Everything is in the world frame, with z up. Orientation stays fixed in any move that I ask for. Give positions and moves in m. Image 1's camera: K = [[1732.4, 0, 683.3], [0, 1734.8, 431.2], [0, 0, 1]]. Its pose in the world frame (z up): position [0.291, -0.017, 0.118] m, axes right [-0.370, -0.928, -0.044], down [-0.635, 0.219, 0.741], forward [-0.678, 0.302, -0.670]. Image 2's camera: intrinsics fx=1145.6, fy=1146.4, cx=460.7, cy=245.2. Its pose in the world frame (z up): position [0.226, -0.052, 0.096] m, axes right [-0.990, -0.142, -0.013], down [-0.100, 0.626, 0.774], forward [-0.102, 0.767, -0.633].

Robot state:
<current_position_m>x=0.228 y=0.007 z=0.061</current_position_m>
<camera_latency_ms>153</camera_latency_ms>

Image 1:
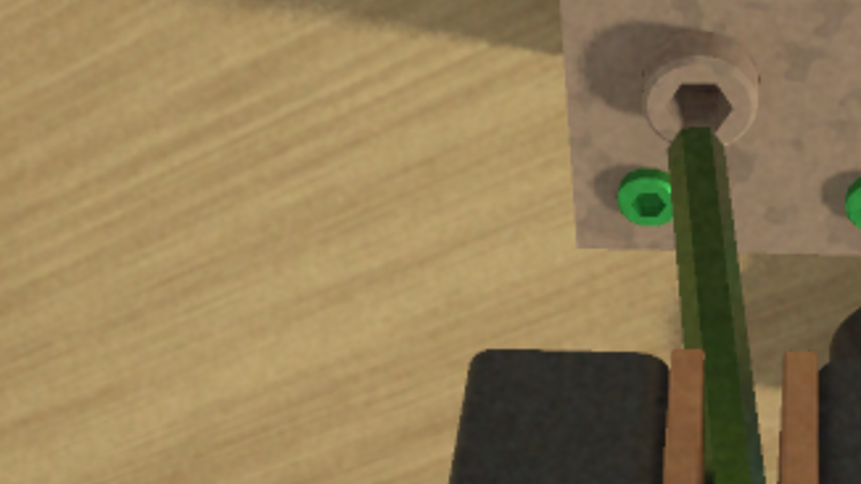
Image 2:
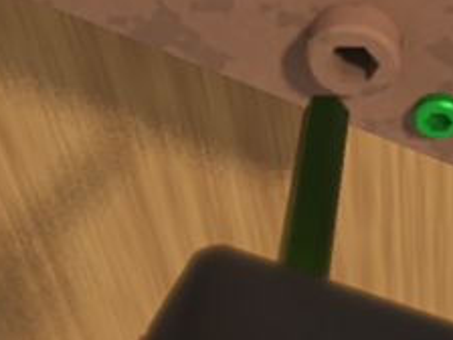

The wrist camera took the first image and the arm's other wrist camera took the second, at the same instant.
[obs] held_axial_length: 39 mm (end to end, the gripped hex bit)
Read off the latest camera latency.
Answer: 153 ms
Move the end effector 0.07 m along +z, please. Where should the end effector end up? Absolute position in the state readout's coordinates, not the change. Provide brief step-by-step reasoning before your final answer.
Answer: Now at x=0.228 y=0.007 z=0.061
Move by x=0.000 y=0.000 z=0.070
x: 0.228 + 0.000 = 0.228
y: 0.007 + 0.000 = 0.007
z: 0.061 + 0.070 = 0.131
Answer: x=0.228 y=0.007 z=0.131
